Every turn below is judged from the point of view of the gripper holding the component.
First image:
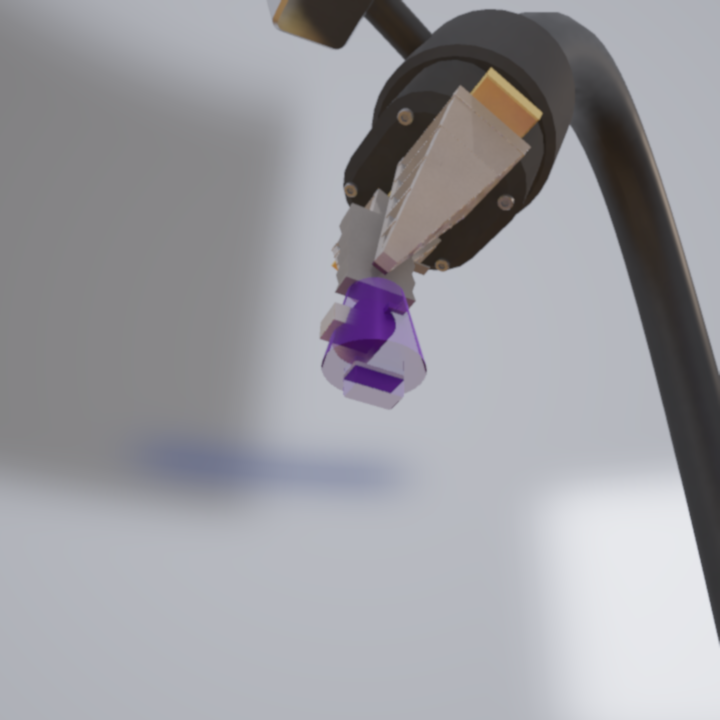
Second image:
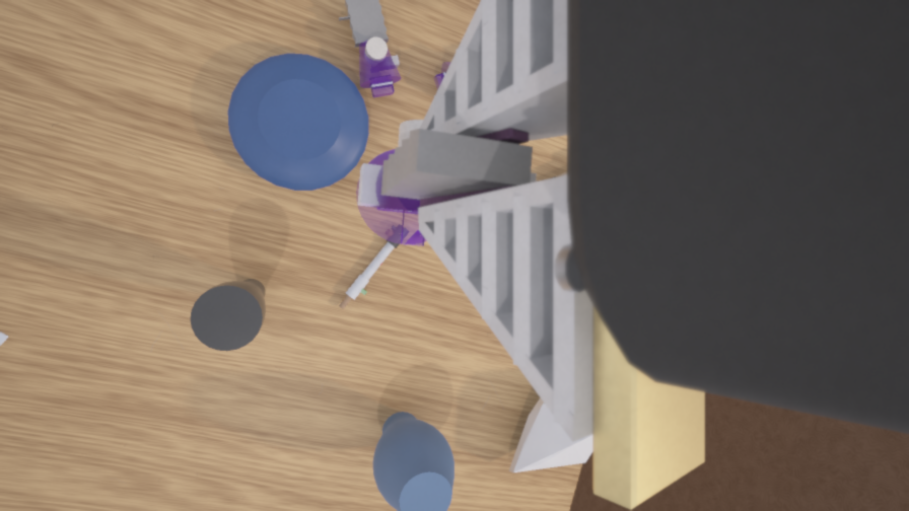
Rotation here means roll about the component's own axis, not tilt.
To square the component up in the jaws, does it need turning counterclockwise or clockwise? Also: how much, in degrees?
5 degrees counterclockwise

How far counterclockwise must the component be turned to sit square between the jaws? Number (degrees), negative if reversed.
5

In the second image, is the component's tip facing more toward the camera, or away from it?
Away
